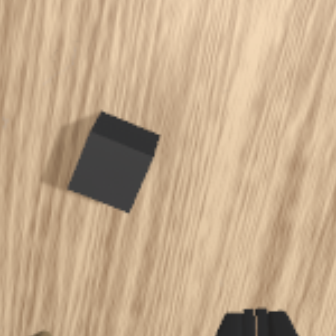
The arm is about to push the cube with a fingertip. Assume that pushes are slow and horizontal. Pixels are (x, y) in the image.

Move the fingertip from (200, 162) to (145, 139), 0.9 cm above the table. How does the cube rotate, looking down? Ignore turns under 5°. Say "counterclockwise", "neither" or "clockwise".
counterclockwise
